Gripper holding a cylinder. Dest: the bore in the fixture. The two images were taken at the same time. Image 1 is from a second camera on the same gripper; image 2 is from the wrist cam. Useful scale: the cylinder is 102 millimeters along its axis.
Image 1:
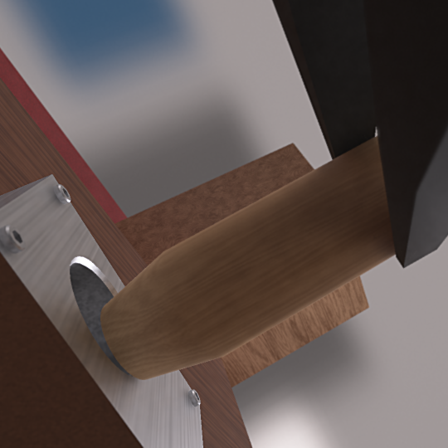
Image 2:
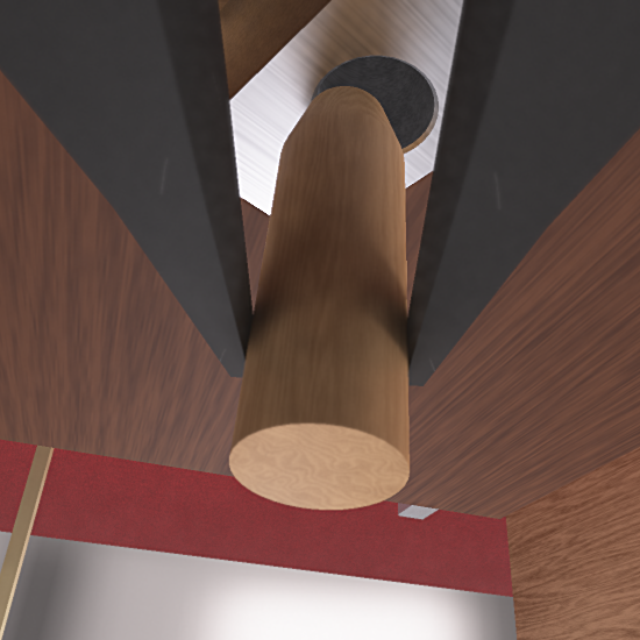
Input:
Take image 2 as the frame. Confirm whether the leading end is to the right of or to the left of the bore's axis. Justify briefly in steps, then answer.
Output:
Leading end at (345, 123), bore at (374, 112)
Gap along the axis ≈ 1.4 mm
Pushed straight in, it lands at (345, 119)
Its miss has a component of 28.4 px to the left
Scale that way ≈ 3.8 px/mm
Offset = 28.4 / 3.8 = 7.5 mm
Final answer: left
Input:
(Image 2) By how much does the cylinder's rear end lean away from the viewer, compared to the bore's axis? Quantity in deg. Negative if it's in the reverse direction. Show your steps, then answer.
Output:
Leading end at (345, 123)
50 mm back along its center line: (335, 256)
If it were straight, that would be at (337, 274)
The difference has a component of 16.3 px toward the viewer
At about 2.8 px/mm, that's 16.3 / 2.8 = 5.8 mm
Its rear end leans asin(5.8 / 50) = 7° that way, so its leading end points away from the viewer
Final answer: -7
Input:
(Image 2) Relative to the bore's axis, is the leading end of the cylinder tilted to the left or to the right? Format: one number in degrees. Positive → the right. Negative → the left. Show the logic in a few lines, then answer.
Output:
Leading end at (345, 123)
50 mm back along its center line: (335, 256)
If it were straight, that would be at (337, 274)
The difference has a component of 2.7 px to the left
At about 4.5 px/mm, that's 2.7 / 4.5 = 0.6 mm
Its rear end leans asin(0.6 / 50) = 1° that way, so its leading end points to the right
Final answer: 1
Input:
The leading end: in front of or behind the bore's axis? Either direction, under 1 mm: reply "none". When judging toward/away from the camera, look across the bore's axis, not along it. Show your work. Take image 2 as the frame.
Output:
Image 2: leading end at (345, 123), bore at (374, 112)
Image 1: leading end at (128, 341), bore at (109, 315)
Let g be the gap along the axis, d the offset away from image 2's camera, and s the offset to the right in image 2
s ≈ -7.5 mm
In image 2 it looks 2.7 mm out along the axis: 0.64 g + 0.77 d + 0.02 s = 2.7
In image 1 it looks 1.0 mm out along the axis: 0.96 g + 0.24 d + 0.13 s = 1.0
Solving: g = 1.4 mm, d = 2.5 mm
Final answer: behind
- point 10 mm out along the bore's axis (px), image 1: (148, 295)
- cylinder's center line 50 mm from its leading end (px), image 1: (304, 241)
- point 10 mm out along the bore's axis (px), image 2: (373, 138)
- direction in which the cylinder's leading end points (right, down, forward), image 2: [0.06, -0.79, 0.61]
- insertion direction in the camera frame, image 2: [0.05, -0.86, 0.52]
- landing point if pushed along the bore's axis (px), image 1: (122, 343)
